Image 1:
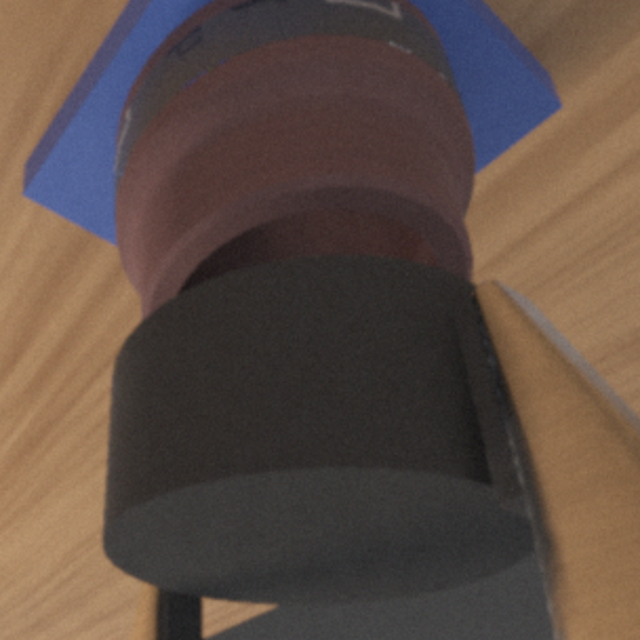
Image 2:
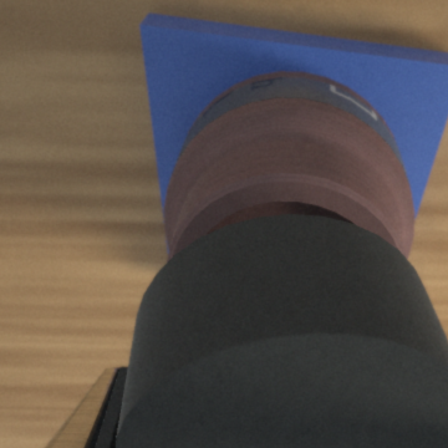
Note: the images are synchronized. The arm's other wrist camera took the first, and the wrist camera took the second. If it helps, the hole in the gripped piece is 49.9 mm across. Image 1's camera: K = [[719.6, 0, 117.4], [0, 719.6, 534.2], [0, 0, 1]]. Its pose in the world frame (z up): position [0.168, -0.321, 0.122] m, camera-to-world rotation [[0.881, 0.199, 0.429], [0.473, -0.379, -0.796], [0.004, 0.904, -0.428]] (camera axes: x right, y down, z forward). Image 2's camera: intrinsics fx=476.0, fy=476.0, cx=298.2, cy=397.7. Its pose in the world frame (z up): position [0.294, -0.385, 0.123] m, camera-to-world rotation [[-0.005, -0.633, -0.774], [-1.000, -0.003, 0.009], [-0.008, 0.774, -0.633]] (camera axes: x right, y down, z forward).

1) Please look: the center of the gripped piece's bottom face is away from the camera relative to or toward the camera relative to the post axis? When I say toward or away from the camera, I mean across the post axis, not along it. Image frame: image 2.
Away
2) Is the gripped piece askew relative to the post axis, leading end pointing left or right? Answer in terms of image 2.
Left
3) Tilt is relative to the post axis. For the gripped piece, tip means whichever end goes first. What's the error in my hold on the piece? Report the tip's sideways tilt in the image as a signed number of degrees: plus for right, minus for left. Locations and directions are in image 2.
-7°
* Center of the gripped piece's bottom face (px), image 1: (300, 385)
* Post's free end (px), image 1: (300, 318)
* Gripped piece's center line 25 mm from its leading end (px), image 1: (307, 550)
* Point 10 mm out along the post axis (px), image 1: (308, 371)
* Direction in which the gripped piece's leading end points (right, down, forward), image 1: [0.05, -0.94, 0.33]
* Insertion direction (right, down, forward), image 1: [0.00, -0.90, 0.43]
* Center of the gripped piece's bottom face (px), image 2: (285, 347)
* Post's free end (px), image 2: (287, 294)
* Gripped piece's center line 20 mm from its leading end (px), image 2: (297, 433)
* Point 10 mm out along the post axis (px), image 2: (286, 328)
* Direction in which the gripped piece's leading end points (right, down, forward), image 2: [-0.11, -0.77, 0.63]
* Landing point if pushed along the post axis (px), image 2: (287, 302)
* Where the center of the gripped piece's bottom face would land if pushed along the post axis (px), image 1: (290, 314)
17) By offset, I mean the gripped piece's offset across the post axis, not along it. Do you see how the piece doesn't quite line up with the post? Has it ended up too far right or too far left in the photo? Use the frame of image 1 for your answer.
It's ended up too far left.
